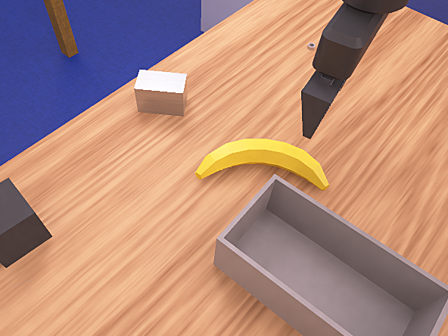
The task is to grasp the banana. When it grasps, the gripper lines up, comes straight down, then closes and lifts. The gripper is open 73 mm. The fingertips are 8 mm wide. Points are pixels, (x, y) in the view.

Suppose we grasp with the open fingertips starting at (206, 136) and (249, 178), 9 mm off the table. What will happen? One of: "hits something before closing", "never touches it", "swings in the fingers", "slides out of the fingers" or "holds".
holds
